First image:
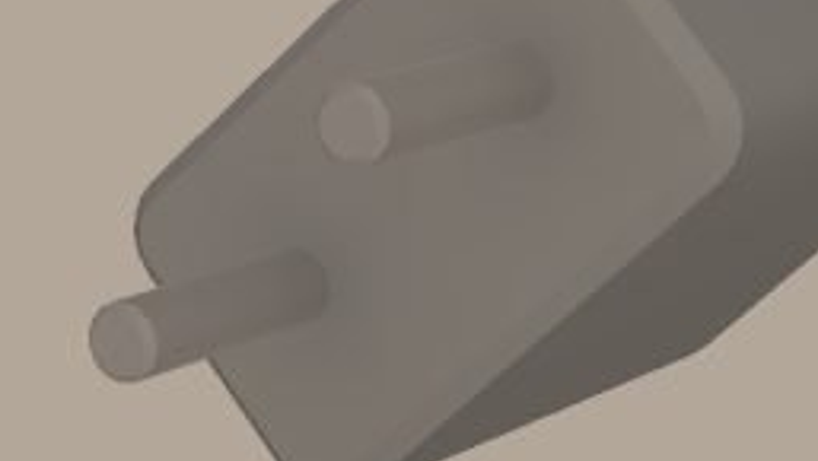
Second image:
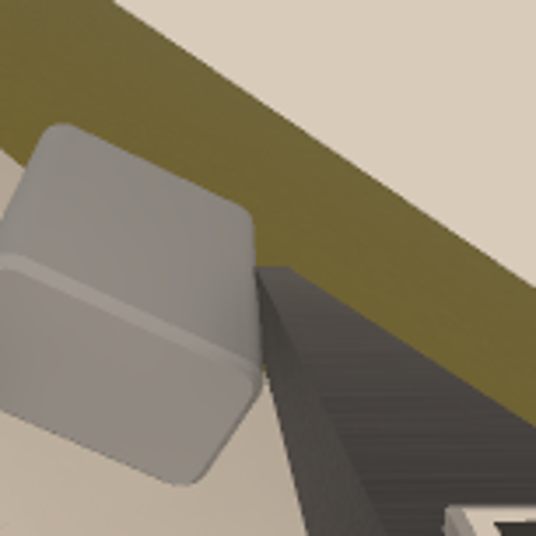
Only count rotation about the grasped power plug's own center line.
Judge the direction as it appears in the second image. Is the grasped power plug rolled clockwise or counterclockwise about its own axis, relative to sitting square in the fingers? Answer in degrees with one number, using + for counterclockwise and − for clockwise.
-26
